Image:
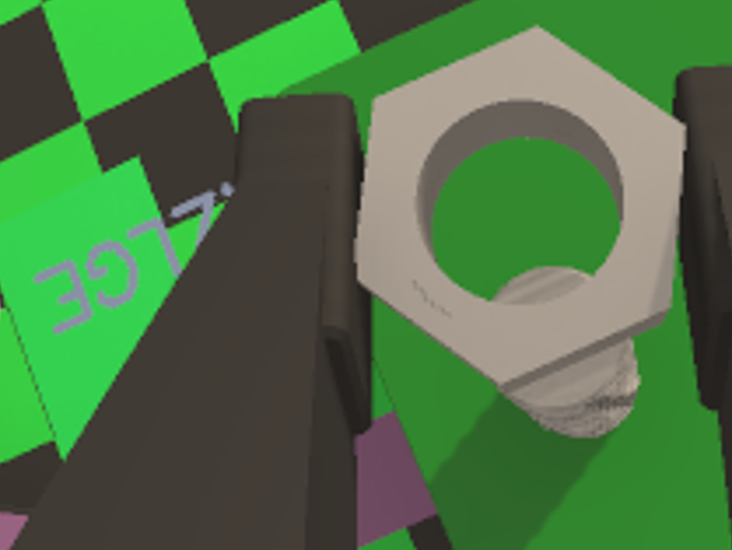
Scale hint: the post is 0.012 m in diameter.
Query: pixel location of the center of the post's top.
(552, 338)
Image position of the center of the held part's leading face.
(525, 229)
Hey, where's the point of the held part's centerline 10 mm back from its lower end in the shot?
(519, 201)
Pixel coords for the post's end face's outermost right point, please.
(625, 336)
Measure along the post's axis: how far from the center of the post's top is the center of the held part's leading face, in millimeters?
Unclear from nearly end-on: probably 10 to 23 mm. A look from the side would settle it.
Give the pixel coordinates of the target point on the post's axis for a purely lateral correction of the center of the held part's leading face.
(528, 303)
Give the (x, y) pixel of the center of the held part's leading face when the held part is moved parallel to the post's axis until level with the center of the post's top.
(549, 275)
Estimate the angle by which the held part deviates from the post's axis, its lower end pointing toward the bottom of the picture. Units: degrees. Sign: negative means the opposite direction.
-2
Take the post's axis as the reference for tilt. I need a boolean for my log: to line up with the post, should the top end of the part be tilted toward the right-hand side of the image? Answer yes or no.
no
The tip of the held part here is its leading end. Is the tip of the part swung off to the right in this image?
No.
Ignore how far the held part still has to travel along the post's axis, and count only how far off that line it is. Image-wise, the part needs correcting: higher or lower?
Lower
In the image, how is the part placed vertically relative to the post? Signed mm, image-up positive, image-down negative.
+5.0 mm
